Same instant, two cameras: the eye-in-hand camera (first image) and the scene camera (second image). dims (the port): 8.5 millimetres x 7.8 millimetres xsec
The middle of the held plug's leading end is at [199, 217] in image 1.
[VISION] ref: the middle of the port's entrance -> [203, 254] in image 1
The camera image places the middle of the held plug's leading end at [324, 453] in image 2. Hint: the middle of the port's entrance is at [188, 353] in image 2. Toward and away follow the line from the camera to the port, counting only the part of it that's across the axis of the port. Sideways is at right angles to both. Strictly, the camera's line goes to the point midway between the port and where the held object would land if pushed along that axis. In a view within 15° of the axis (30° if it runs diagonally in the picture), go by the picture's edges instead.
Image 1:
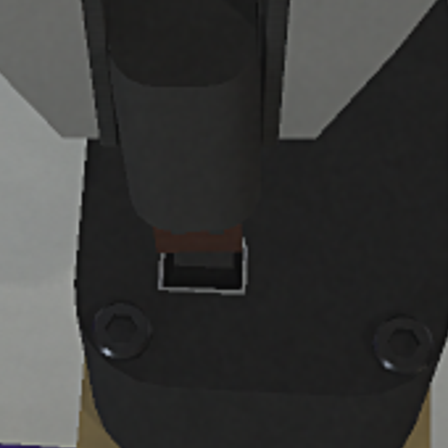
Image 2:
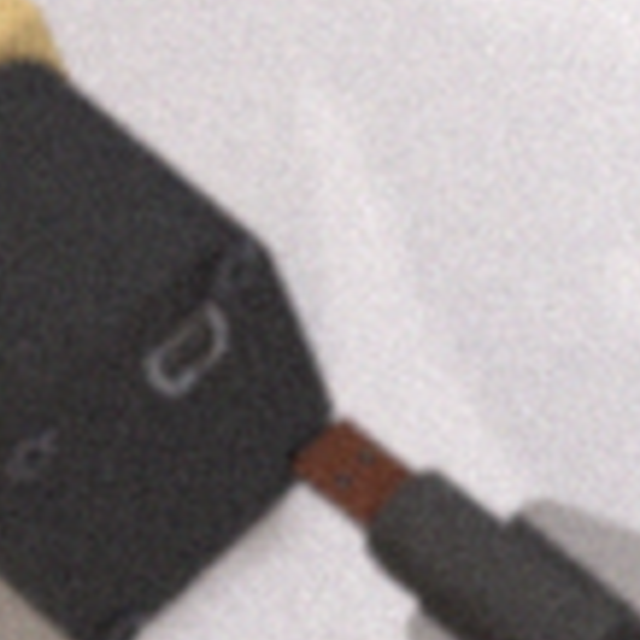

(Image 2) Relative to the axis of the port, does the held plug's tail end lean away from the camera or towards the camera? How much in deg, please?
0°
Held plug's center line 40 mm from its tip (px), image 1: [182, 18]
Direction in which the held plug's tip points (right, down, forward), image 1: [0.03, 0.44, 0.90]
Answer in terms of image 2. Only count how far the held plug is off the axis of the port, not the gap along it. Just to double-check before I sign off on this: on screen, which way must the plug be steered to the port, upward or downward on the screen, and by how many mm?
Downward, 1.1 mm
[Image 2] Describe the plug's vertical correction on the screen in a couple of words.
Move it down
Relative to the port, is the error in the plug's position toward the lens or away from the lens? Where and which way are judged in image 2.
Toward the lens
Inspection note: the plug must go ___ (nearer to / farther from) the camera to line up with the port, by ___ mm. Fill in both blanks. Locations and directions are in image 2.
Farther from, 4.6 mm
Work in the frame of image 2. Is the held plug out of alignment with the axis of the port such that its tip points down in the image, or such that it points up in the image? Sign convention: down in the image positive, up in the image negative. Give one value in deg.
1
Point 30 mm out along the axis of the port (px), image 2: [379, 514]
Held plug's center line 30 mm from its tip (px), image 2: [526, 614]
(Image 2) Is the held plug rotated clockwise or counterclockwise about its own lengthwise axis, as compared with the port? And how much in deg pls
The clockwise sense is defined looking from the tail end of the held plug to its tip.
Counterclockwise, 3°
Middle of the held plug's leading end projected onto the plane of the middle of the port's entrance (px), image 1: [200, 296]
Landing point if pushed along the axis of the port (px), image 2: [180, 331]
